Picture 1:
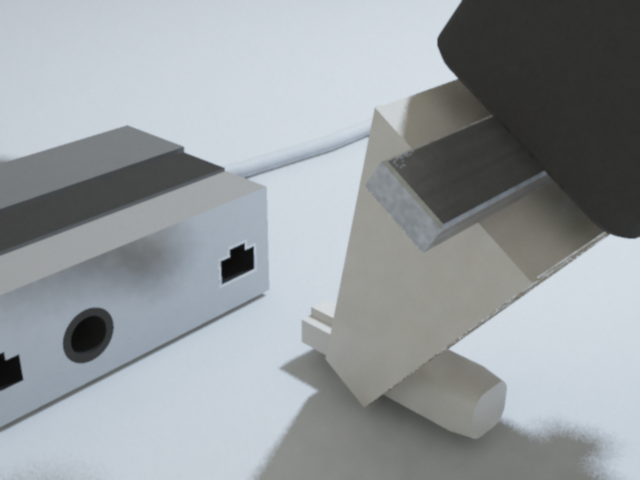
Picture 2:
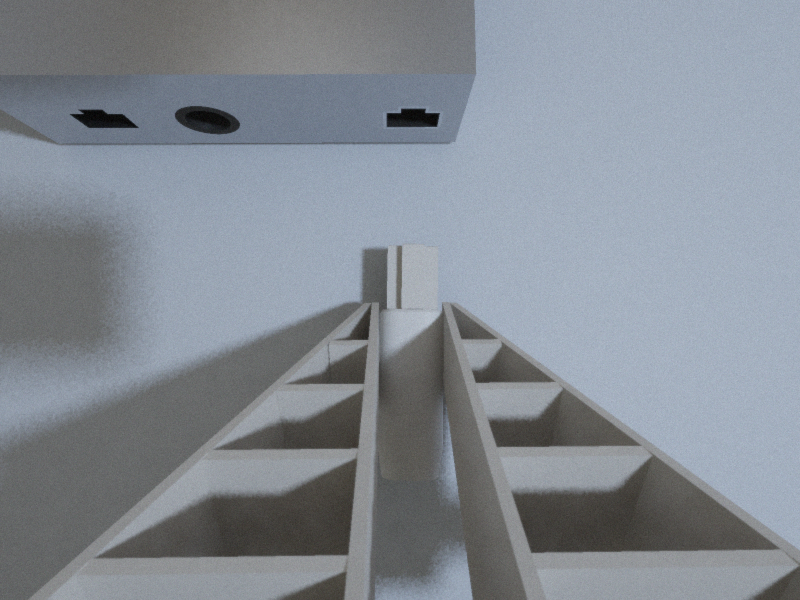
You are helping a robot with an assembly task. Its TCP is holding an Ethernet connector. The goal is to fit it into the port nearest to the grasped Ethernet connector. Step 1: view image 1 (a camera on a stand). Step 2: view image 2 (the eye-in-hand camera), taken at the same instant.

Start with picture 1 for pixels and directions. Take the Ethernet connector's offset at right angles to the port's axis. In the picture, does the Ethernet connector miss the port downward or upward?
It misses downward in the picture.

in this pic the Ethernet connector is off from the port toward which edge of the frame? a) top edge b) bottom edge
b

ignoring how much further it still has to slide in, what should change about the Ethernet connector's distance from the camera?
make it closer

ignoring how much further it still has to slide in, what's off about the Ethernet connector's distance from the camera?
it's too far
